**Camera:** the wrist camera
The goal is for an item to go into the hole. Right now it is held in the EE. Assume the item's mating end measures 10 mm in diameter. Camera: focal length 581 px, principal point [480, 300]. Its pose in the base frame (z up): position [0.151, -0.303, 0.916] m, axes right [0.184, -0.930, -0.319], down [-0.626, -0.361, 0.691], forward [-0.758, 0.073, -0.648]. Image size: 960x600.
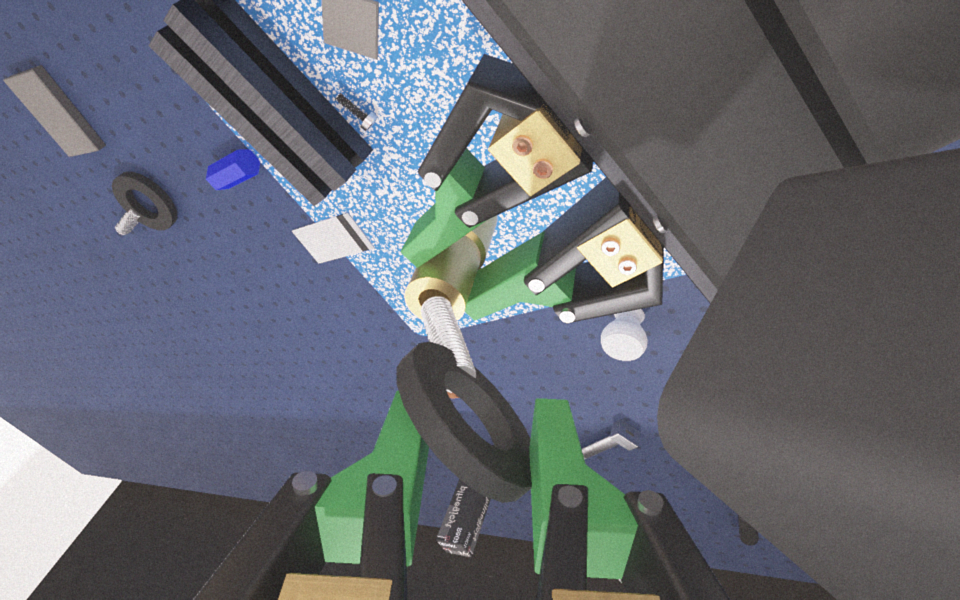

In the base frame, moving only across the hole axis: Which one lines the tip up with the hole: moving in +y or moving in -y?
+y
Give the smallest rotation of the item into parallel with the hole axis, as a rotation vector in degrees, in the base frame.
[-22, -14, 1]
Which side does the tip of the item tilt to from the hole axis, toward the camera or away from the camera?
Away
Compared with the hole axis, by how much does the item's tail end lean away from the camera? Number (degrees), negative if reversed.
-17
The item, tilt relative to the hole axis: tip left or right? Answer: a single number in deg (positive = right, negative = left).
-20
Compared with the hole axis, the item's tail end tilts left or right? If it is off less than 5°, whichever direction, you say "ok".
Right
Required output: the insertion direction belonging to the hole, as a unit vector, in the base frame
[-0.11, 0.11, -0.99]
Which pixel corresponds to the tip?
[436, 309]
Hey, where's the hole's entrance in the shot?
[434, 301]
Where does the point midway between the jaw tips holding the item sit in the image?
[480, 422]
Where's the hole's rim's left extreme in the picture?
[418, 295]
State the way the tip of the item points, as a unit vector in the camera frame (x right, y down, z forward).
[-0.23, -0.52, 0.82]
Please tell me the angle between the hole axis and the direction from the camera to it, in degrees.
45°
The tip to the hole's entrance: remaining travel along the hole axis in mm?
2 mm
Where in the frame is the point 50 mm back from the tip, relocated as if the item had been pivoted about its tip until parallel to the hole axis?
[385, 442]
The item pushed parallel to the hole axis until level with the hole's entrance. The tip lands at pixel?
[437, 304]
